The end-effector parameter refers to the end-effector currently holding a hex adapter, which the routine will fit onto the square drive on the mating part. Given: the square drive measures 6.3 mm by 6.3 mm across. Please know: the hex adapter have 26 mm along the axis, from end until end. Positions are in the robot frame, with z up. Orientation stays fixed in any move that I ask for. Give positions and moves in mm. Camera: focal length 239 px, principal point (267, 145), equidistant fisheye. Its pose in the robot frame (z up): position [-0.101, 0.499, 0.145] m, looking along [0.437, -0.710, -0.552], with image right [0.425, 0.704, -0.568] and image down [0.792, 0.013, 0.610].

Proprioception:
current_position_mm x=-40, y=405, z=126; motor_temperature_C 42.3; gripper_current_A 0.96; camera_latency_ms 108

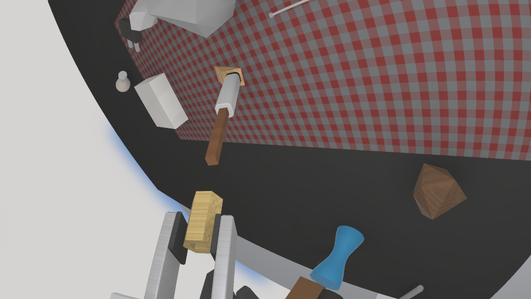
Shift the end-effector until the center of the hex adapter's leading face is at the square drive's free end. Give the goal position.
x=-46, y=389, z=106

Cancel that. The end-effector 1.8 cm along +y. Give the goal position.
x=-40, y=423, z=126
